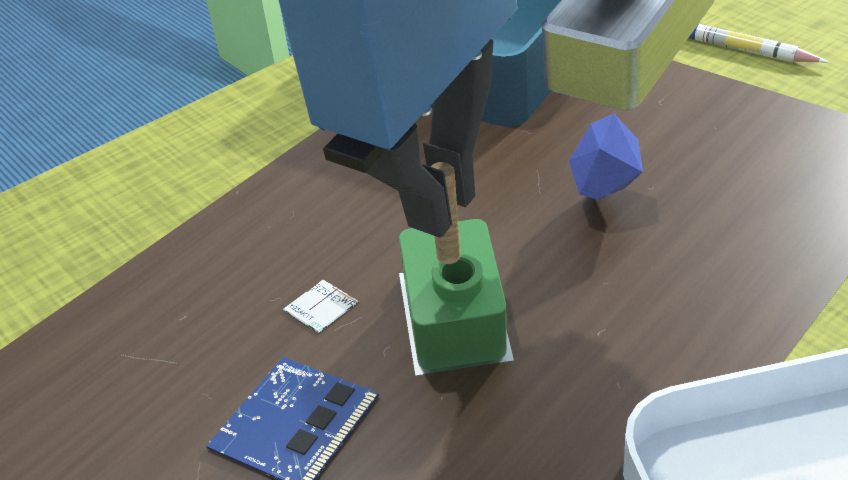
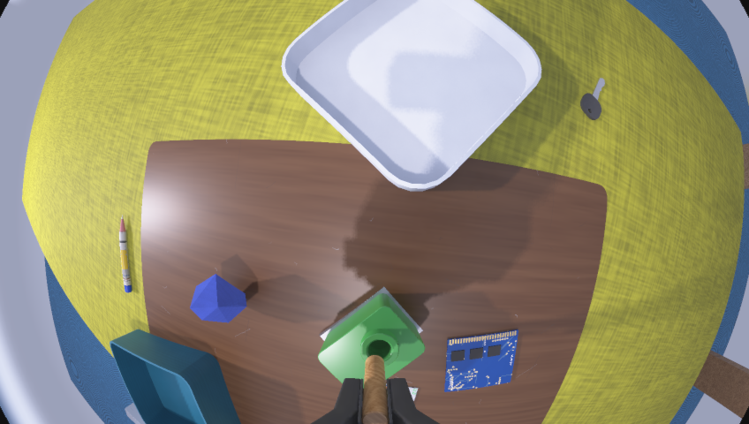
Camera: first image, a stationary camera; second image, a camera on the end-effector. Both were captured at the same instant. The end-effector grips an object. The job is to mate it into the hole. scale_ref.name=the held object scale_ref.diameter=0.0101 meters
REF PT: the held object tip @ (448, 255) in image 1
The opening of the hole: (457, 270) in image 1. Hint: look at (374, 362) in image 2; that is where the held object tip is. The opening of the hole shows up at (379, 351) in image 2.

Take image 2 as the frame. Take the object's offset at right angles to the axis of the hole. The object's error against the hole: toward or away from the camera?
Away
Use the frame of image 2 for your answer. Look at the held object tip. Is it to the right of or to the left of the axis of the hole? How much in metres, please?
Left, 0.0029 m
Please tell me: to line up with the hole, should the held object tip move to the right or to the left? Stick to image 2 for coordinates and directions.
Right
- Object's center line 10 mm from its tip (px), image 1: (447, 239)
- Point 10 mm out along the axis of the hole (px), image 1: (456, 254)
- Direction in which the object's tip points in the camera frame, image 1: [0.07, 0.68, 0.73]
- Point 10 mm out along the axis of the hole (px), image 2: (380, 359)
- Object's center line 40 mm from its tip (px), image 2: (374, 407)
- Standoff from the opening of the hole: 0.0035 m
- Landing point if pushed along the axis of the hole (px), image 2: (374, 359)
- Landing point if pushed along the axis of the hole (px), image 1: (449, 261)
